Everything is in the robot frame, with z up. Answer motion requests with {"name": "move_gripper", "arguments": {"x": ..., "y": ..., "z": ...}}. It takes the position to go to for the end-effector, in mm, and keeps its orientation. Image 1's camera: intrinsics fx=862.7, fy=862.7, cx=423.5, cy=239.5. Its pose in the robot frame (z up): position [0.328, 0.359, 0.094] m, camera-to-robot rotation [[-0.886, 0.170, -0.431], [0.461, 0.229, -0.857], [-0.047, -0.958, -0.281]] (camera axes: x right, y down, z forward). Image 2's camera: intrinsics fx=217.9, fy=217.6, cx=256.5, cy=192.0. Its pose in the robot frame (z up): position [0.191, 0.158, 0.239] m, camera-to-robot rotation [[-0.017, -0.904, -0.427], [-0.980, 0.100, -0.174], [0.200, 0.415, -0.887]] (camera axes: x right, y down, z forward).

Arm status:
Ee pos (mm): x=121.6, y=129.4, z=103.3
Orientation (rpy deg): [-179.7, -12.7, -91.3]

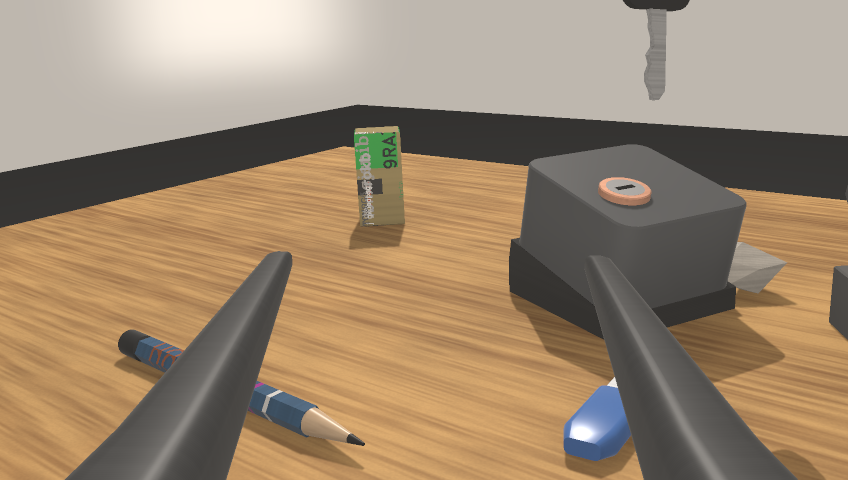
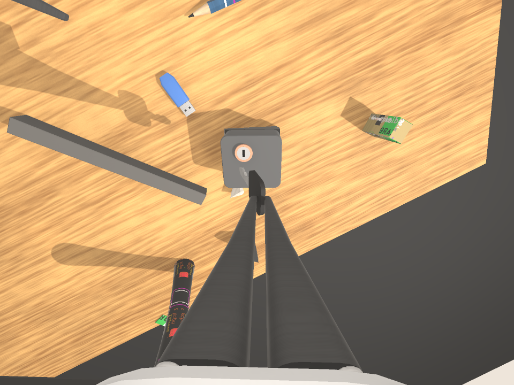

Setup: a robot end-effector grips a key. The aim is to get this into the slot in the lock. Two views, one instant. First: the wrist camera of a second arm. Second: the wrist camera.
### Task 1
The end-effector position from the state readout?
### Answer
x=121.6, y=129.4, z=103.3
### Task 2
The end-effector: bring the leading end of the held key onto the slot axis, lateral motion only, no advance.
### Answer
{"name": "move_gripper", "arguments": {"x": 126.7, "y": 128.7, "z": 103.5}}
